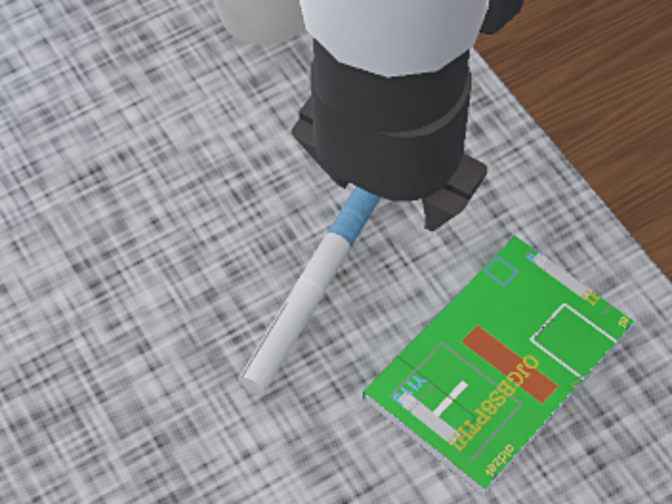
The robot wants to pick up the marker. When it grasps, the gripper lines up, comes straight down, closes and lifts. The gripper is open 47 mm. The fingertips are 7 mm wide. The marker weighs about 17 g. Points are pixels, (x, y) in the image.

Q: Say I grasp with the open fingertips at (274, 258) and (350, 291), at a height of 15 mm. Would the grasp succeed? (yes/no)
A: no
